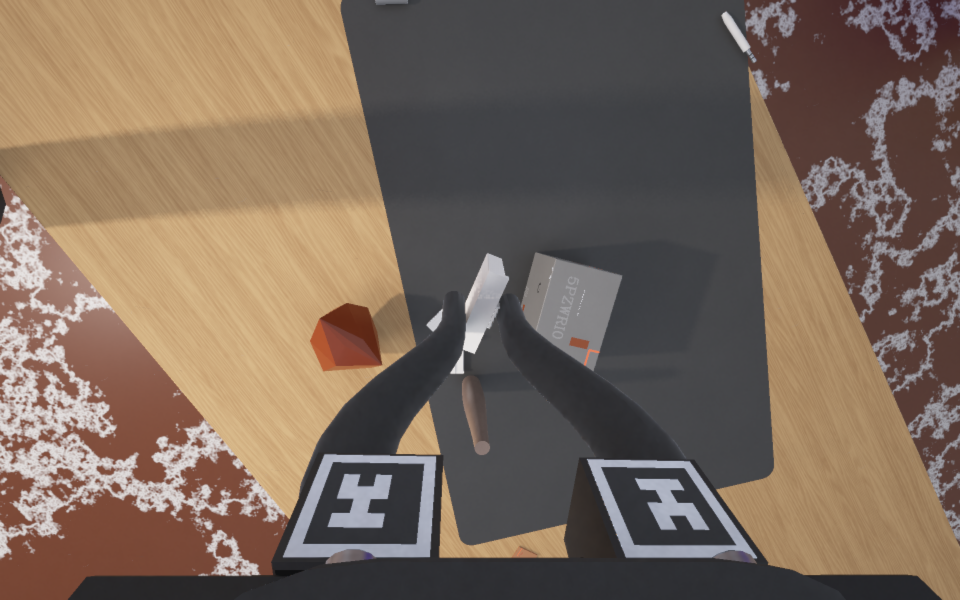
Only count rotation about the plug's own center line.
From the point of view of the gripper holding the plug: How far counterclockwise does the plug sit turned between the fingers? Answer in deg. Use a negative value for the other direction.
-19
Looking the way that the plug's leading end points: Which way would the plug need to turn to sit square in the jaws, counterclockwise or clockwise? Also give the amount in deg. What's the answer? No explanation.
Counterclockwise, 19°
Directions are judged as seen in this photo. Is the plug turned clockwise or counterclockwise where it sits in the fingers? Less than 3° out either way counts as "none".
Clockwise
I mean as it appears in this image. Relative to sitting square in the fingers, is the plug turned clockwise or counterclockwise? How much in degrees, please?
Clockwise, 19°
